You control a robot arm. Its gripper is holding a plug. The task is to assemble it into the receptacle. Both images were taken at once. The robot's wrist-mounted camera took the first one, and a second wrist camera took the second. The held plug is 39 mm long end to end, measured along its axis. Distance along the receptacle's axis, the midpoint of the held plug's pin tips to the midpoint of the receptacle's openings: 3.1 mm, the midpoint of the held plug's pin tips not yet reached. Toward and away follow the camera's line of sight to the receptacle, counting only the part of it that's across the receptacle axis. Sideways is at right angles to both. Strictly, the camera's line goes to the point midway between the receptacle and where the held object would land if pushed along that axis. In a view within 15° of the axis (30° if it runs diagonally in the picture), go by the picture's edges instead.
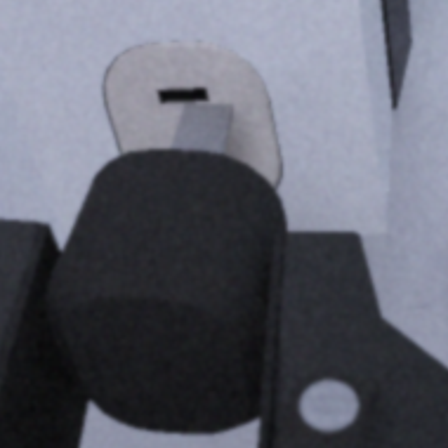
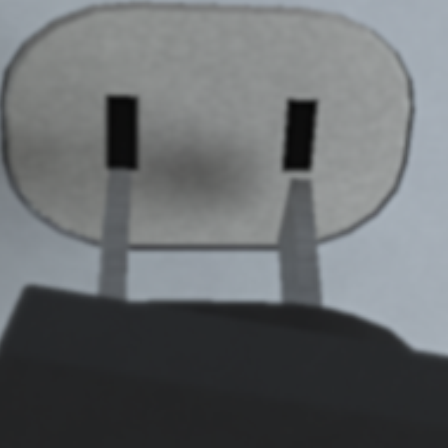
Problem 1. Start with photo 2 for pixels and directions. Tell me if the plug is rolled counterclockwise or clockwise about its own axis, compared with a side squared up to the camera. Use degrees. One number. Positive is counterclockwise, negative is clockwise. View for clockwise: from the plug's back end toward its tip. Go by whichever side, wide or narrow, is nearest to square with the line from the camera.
-8
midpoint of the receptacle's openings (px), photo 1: (192, 133)
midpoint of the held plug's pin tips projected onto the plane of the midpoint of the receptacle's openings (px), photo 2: (208, 172)
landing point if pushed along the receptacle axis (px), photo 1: (218, 133)
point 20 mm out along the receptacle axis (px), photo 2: (202, 343)
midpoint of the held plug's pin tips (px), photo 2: (207, 201)
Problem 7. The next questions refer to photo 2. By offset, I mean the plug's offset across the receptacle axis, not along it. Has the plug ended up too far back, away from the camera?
Yes
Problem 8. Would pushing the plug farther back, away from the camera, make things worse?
Yes
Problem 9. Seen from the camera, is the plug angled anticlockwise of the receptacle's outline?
No
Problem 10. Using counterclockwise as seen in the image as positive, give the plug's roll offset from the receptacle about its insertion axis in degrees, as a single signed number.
-5
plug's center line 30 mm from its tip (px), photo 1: (174, 306)
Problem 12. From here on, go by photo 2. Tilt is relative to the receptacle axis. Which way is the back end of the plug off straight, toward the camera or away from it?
Away from the camera, by 3°.
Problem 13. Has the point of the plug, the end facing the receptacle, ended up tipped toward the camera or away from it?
Toward the camera
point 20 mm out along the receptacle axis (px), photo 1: (158, 231)
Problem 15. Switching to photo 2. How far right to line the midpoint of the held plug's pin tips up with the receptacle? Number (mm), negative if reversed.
0
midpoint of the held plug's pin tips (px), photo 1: (214, 147)
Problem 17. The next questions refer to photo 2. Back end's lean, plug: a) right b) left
a
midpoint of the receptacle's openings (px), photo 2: (212, 134)
